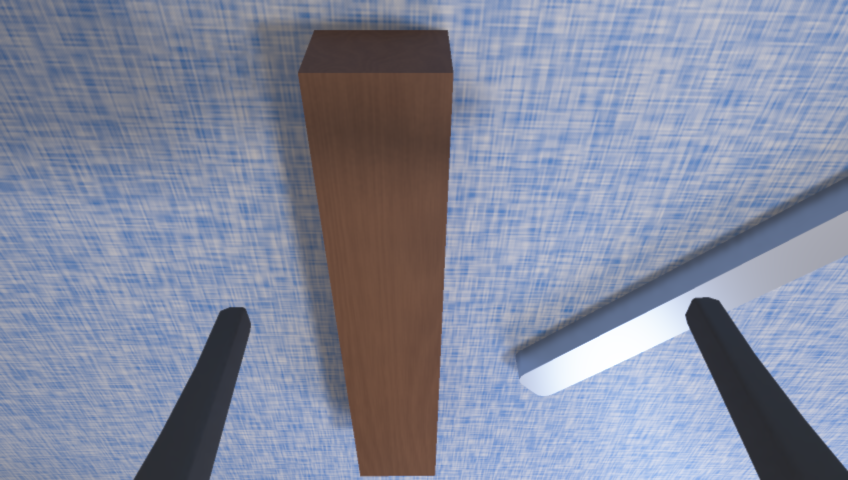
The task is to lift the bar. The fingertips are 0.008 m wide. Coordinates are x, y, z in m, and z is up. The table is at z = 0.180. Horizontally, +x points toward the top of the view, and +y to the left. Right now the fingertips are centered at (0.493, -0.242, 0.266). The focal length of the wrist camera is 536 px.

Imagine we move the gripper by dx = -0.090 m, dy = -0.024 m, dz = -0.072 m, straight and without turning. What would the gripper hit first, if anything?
The bar

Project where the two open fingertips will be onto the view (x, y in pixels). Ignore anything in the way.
(385, 325) and (614, 320)

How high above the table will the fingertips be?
0.014 m

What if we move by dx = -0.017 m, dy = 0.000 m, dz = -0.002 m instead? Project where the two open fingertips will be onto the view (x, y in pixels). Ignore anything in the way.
(265, 354) and (662, 346)

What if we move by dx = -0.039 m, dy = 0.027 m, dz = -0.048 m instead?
(225, 285) and (518, 279)

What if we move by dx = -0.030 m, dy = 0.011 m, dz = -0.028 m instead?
(254, 311) and (584, 304)

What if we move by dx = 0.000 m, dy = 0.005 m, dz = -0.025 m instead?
(252, 244) and (634, 237)
